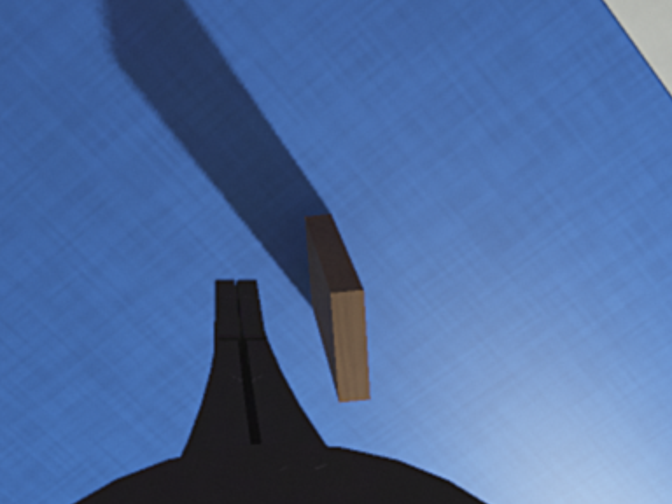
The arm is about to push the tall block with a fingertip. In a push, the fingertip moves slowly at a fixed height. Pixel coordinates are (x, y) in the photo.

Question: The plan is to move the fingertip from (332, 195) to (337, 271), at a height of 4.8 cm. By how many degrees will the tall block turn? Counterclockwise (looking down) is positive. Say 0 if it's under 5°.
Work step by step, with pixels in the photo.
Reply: In the photo, it goes mostly down.
The center of mass is at (335, 300). Projected to the push's height, it's at (339, 313).
The push's line passes through the center of mass.
Pushing down, through the center of mass, slides it with almost no turn.
Answer: 0
